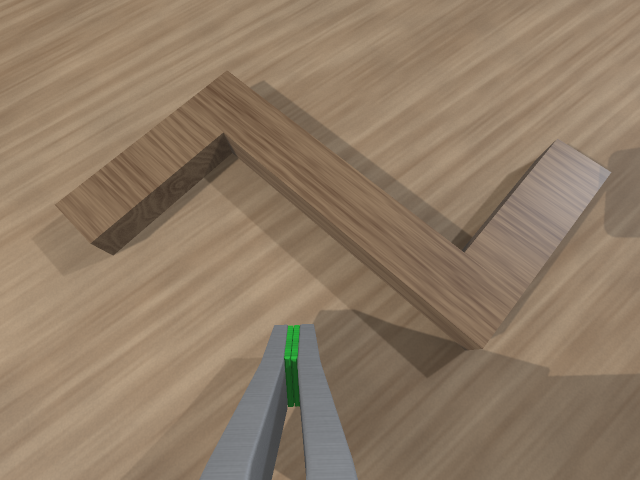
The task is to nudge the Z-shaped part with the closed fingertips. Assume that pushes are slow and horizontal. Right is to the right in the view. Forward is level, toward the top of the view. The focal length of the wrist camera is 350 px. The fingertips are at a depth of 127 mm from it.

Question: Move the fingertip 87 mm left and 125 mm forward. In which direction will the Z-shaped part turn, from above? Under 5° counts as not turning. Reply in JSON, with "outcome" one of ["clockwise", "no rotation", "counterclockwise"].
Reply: {"outcome": "clockwise"}

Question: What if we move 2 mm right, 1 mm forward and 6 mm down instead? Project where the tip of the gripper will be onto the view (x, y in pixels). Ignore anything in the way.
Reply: (302, 346)
